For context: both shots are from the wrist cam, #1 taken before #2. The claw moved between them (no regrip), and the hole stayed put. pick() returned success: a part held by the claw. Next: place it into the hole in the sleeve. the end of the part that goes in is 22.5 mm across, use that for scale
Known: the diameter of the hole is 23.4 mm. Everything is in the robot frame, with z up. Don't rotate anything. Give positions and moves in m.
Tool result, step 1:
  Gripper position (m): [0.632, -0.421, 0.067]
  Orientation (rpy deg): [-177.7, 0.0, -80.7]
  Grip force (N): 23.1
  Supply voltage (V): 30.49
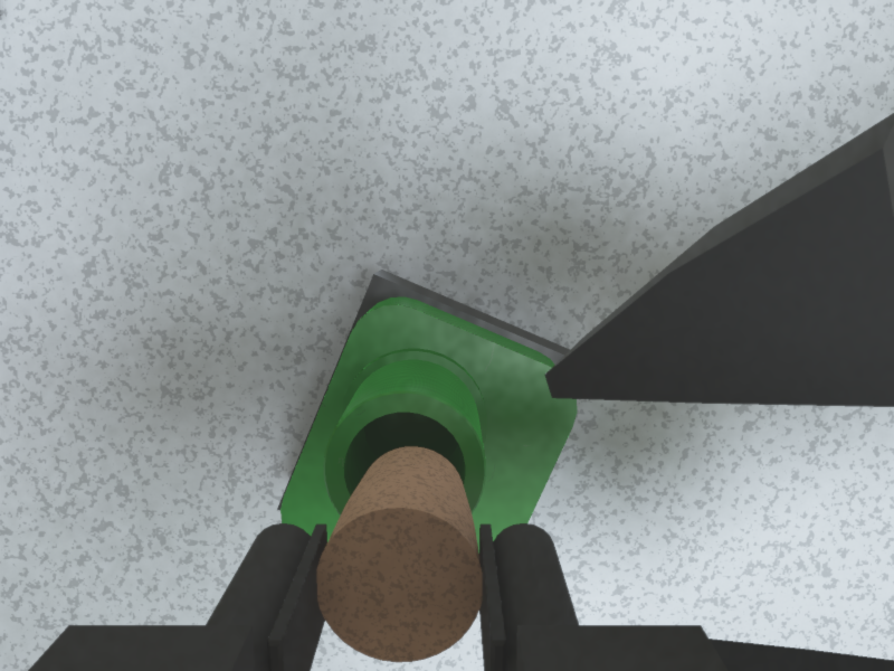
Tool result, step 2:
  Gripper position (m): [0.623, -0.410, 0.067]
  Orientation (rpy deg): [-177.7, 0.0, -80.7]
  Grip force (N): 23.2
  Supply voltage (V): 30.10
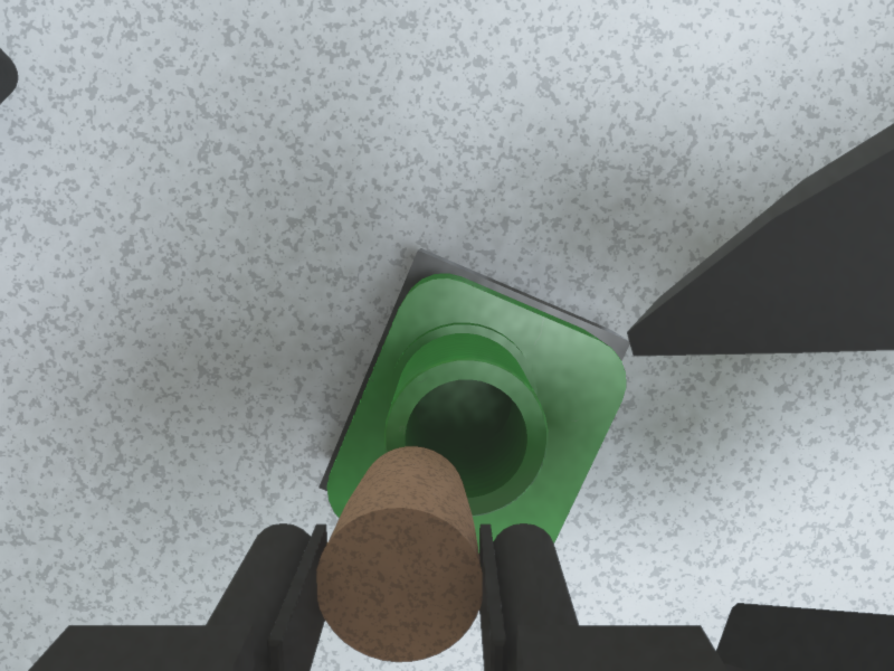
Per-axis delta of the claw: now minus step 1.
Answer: [-0.009, 0.011, 0.000]
